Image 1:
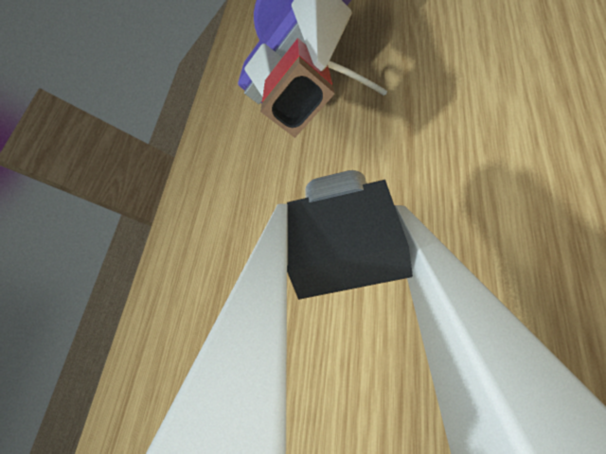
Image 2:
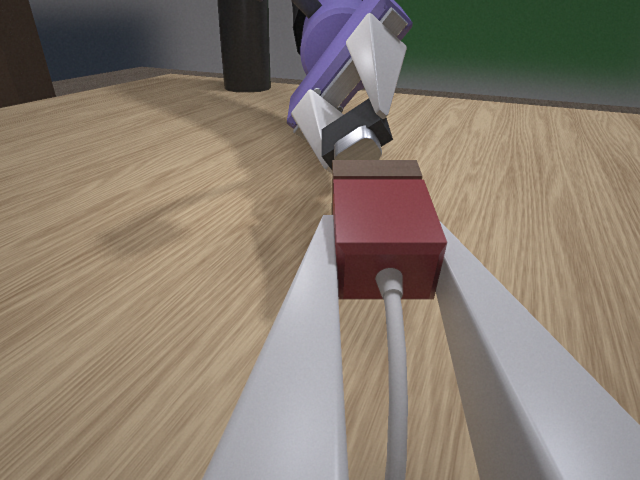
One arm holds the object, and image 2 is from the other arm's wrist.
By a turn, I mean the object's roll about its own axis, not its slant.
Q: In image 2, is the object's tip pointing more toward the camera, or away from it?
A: toward
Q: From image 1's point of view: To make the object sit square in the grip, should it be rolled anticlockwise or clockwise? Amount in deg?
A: 17 degrees clockwise
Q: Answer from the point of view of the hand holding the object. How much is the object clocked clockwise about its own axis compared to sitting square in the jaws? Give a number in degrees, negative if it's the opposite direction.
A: -17
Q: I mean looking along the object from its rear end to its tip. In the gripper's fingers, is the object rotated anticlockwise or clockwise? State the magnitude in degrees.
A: 17 degrees anticlockwise
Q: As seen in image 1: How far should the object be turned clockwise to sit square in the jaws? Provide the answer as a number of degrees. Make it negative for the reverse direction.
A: 17
